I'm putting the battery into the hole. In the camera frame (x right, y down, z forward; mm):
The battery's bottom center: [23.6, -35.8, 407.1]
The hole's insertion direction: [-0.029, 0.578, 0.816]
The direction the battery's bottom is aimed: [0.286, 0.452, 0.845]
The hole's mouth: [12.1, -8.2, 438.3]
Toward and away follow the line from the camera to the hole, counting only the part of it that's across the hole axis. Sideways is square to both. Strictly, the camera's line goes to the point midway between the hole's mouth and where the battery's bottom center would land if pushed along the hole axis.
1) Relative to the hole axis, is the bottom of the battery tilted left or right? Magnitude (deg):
17 degrees right

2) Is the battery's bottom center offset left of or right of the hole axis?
right

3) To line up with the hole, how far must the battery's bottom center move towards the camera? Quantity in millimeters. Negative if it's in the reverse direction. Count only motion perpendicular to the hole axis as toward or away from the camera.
5.5

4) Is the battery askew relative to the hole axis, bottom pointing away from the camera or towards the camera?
away
